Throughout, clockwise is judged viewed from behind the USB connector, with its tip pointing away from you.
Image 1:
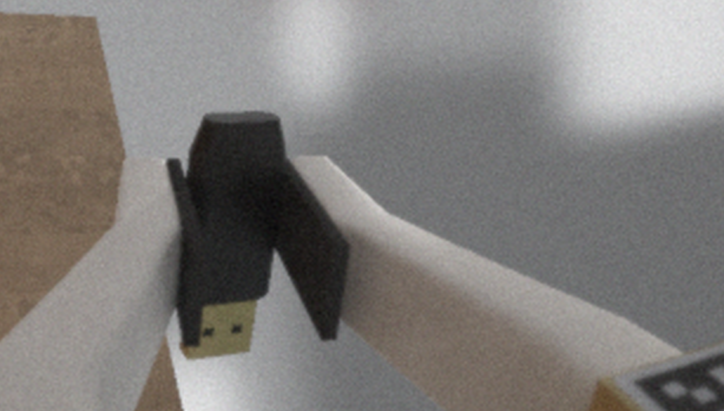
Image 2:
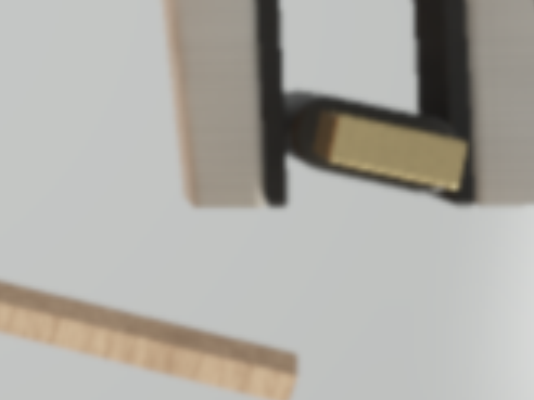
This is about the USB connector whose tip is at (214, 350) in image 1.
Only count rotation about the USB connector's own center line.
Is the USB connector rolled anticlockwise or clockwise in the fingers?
Anticlockwise

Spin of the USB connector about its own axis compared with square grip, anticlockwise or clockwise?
Anticlockwise
